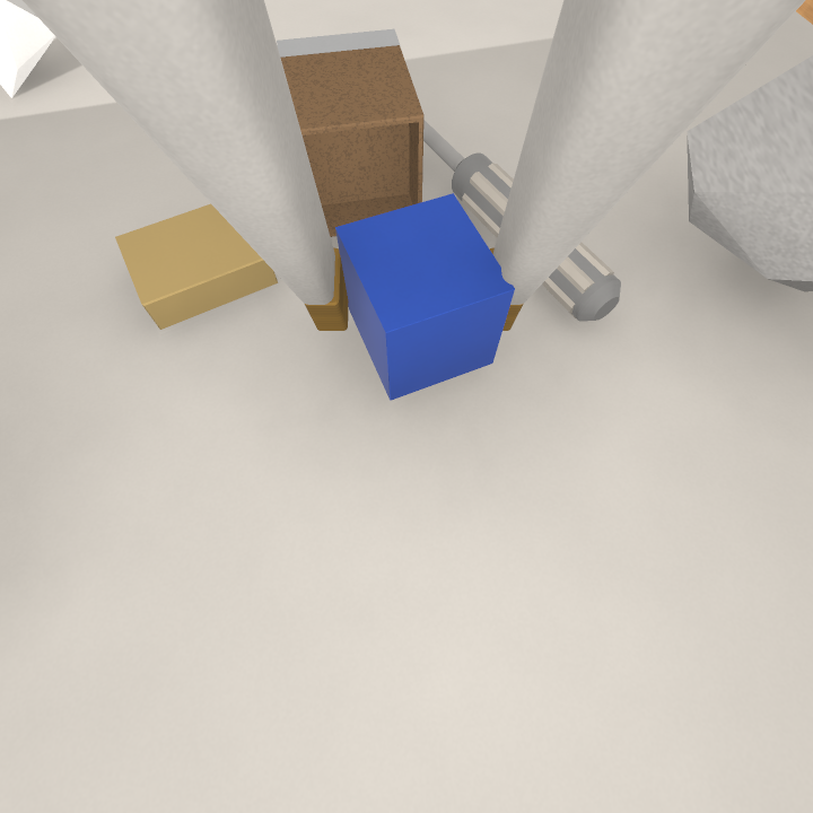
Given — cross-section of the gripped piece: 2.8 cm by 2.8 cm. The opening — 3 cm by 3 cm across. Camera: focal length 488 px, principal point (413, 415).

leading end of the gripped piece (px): (396, 255)
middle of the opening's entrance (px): (363, 184)
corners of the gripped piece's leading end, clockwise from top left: (334, 226), (453, 192), (444, 278), (348, 309)
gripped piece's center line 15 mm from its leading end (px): (420, 300)
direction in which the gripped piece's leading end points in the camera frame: [-0.39, -0.83, 0.40]
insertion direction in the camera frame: [-0.19, -0.87, 0.46]
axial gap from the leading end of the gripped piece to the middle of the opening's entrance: 26.8 mm
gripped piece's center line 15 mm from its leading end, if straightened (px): (408, 302)
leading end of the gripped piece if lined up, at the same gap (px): (379, 255)
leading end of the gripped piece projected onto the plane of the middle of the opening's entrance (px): (378, 185)

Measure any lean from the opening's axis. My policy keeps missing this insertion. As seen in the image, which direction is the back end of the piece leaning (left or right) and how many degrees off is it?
Right, 11 degrees

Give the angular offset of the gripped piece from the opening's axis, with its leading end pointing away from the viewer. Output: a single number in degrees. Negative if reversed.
-4

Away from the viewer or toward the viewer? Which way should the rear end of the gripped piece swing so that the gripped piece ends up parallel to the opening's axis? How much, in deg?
4° toward

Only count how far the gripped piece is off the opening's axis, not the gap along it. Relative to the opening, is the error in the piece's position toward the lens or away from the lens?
Away from the lens

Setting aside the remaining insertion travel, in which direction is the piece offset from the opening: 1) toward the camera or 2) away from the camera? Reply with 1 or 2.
2

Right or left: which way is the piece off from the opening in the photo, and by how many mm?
Right, 4.0 mm

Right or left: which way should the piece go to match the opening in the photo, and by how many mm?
Left, 4.0 mm

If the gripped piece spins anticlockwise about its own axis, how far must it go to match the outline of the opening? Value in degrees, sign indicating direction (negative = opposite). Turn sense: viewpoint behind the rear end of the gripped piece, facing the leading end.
0
